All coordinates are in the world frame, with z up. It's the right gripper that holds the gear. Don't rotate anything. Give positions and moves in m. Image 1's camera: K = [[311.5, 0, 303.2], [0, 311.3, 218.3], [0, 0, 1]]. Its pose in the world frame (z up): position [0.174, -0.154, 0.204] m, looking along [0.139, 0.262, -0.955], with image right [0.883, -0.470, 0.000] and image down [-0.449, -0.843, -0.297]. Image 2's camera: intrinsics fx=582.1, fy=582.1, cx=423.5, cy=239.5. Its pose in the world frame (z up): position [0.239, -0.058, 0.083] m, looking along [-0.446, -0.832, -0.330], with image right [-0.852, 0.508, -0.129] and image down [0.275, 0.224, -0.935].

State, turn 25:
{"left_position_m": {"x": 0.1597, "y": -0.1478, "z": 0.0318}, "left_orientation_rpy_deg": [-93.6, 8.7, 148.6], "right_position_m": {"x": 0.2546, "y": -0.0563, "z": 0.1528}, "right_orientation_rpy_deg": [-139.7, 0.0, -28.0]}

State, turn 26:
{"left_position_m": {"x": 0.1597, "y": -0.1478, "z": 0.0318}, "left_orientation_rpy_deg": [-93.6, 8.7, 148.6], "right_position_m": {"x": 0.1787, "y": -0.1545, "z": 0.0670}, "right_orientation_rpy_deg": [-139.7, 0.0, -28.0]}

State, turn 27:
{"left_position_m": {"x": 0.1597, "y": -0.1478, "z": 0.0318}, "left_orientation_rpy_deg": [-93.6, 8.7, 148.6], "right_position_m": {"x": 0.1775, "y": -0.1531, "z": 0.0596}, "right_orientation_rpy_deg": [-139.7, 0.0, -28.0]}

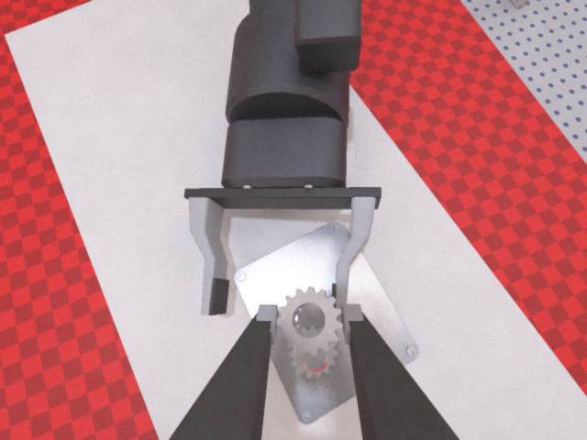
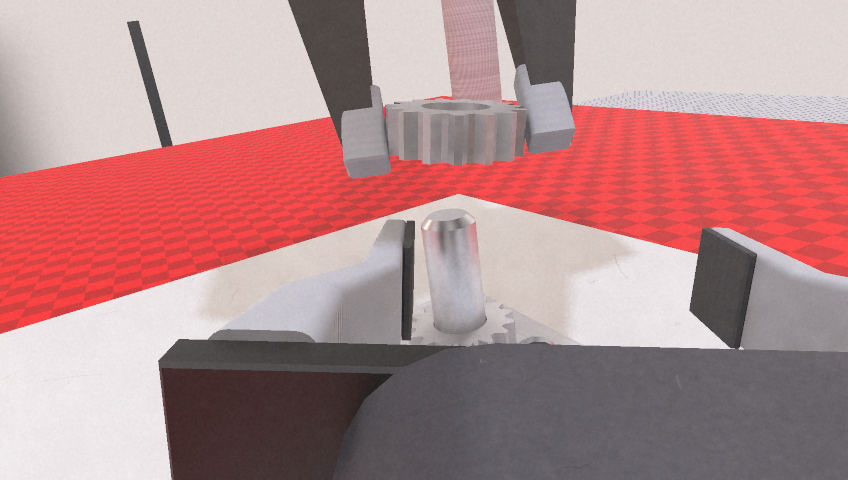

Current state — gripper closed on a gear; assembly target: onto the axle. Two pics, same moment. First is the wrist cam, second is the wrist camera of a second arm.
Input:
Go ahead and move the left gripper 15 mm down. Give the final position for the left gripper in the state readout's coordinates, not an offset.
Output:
{"x": 0.1597, "y": -0.1478, "z": 0.0168}

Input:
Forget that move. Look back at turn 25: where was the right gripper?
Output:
{"x": 0.2546, "y": -0.0563, "z": 0.1528}

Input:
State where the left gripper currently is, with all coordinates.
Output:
{"x": 0.1597, "y": -0.1478, "z": 0.0318}
